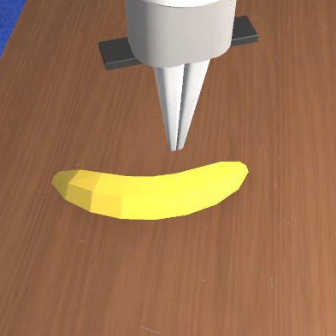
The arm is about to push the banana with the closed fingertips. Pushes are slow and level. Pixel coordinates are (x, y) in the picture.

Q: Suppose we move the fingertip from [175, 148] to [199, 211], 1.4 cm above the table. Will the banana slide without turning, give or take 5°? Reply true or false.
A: false
